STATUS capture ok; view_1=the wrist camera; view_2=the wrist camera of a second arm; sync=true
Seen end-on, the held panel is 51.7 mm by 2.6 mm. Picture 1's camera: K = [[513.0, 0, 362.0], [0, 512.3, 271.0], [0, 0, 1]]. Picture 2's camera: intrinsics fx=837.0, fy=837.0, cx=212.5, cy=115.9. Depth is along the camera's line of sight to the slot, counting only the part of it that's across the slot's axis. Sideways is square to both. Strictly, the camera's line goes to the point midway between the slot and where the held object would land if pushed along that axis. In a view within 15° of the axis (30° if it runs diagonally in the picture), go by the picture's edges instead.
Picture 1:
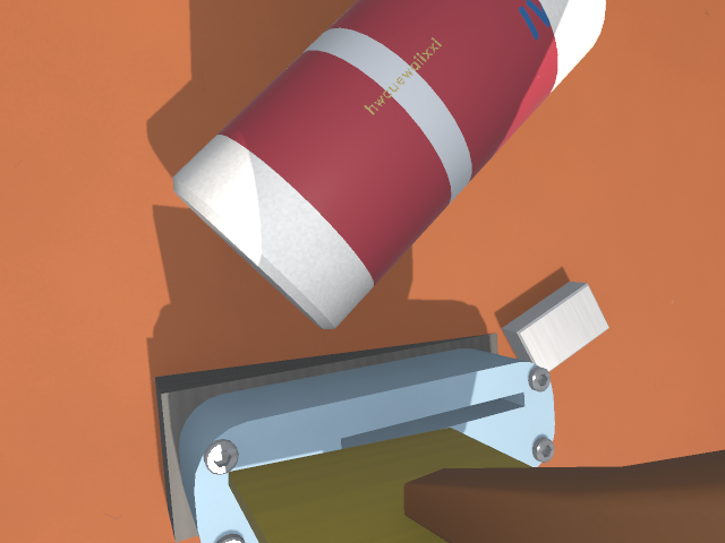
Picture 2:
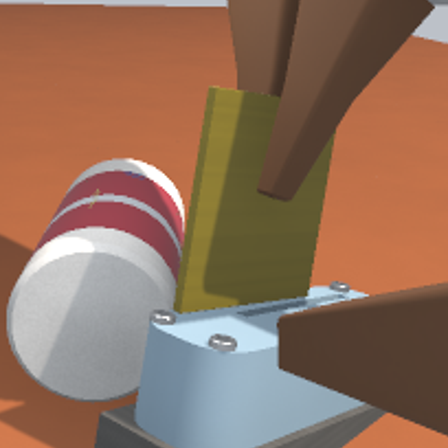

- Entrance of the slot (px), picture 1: [441, 420]
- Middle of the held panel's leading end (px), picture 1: [350, 453]
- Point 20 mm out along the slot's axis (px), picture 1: [497, 447]
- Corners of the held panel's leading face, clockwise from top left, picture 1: [227, 471], [449, 427], [450, 438], [228, 485]
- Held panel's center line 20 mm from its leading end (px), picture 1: [397, 490]
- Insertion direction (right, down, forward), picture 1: [-0.44, -0.01, 0.90]
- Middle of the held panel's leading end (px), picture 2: [245, 303]
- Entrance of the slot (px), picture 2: [296, 304]
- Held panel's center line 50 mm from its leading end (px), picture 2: [276, 117]
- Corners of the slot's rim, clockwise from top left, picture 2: [235, 312], [338, 293], [349, 297], [246, 316]
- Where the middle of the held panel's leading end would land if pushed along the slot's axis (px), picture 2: [243, 314]
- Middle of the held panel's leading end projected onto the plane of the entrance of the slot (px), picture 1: [344, 448]

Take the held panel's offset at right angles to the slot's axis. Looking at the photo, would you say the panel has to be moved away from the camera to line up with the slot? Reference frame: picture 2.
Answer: Yes

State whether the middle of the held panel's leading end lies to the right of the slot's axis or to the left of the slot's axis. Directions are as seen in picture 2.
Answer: Left

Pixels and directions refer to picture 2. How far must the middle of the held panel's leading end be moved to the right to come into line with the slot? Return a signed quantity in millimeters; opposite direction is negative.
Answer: 14

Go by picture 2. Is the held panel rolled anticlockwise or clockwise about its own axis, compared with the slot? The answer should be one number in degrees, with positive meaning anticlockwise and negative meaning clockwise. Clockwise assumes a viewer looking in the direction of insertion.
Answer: -3
